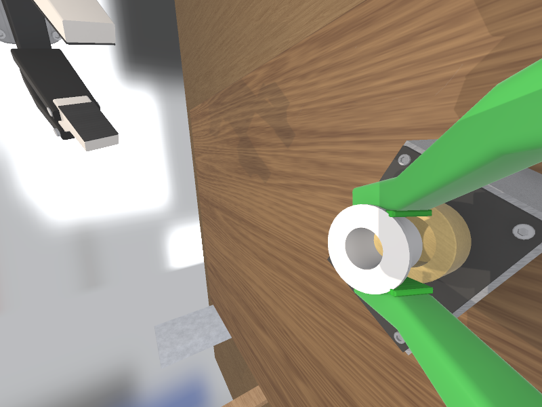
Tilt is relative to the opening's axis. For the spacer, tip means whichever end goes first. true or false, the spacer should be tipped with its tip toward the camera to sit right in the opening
true
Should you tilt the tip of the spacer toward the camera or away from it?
toward
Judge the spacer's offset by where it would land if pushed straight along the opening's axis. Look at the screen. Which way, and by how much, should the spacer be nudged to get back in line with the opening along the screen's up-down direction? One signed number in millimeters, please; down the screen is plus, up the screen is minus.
+0.8 mm
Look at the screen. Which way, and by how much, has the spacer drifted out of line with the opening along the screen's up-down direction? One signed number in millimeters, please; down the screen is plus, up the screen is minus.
-0.8 mm
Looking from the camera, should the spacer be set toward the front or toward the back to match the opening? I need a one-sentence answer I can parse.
It should be set toward the back.
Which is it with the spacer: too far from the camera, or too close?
Too close to the camera, 1.8 mm.
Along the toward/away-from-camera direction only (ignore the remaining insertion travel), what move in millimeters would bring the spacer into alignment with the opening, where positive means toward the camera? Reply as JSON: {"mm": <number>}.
{"mm": -1.8}
